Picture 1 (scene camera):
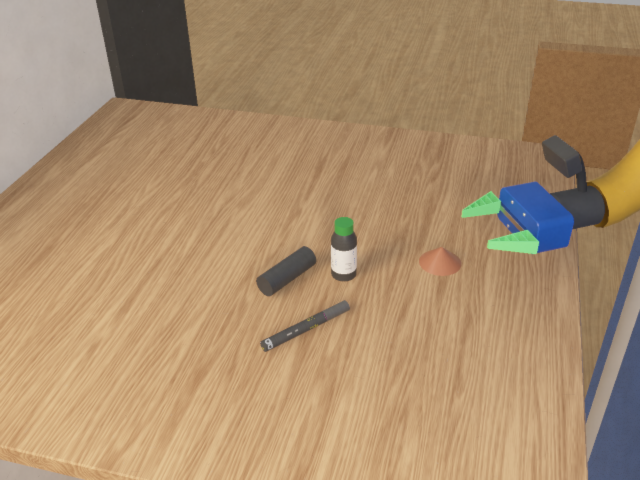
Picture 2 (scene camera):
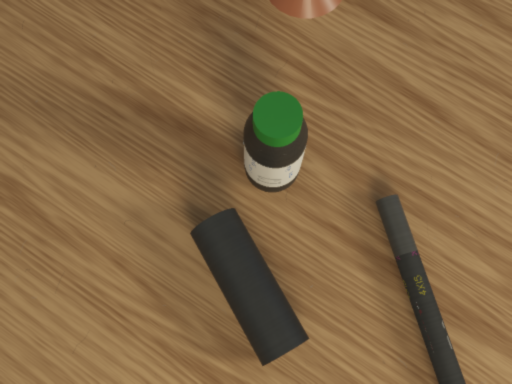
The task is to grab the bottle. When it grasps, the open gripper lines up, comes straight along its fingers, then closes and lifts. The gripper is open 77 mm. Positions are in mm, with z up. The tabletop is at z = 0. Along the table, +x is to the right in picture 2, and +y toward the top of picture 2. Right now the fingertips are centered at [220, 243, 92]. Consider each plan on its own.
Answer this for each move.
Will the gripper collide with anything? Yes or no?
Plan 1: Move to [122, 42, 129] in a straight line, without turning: No
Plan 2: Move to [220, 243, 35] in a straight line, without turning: No
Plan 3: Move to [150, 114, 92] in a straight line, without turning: No
